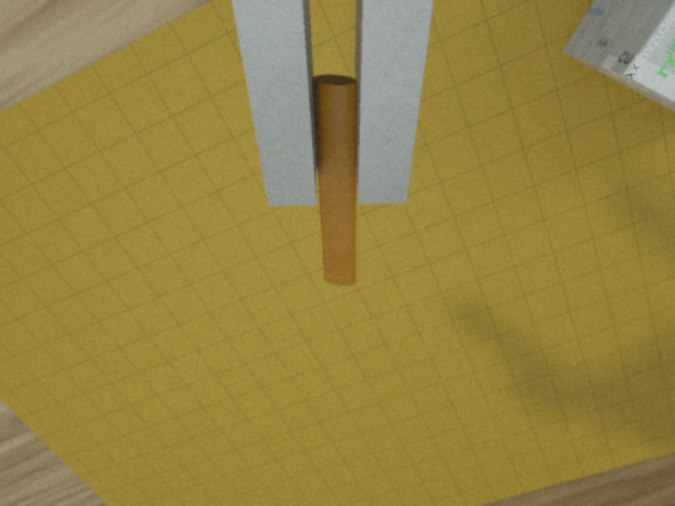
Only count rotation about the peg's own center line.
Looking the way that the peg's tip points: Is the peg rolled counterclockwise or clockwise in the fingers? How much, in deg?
clockwise, 12°
